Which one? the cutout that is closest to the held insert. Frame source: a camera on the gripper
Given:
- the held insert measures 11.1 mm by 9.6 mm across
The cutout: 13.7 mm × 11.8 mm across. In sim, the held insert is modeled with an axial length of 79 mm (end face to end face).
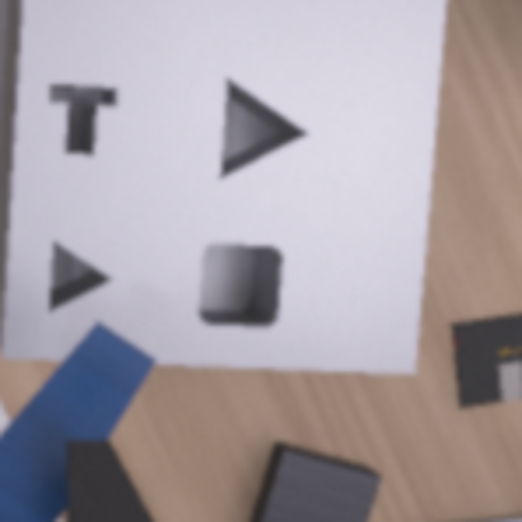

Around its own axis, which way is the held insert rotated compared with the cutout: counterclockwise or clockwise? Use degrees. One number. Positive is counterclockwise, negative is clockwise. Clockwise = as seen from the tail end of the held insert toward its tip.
3.0

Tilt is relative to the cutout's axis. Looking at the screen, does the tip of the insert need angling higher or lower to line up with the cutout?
Lower

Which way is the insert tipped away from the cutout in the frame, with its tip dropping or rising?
rising

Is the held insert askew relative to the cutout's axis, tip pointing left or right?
Right

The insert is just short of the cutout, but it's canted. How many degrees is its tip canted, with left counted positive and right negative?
-24.1°

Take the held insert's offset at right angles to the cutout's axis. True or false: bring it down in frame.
False
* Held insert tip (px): (117, 356)
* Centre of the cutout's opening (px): (71, 277)
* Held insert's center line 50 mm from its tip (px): (16, 493)
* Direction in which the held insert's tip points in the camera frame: [0.32, -0.18, 0.93]

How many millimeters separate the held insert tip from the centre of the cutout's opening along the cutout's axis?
Can't tell exactly from nearly end-on: probably 24 to 45 mm. A look from the side would help.
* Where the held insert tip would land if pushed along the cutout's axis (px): (86, 320)
